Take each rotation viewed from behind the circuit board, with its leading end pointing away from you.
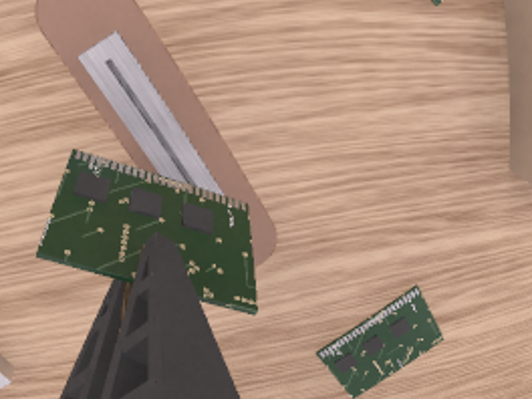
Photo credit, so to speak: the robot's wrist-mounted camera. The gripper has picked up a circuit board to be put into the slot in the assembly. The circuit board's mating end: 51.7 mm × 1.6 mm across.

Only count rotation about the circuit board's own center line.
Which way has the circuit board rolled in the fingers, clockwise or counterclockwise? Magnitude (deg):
19° counterclockwise
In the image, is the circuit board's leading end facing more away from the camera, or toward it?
Away
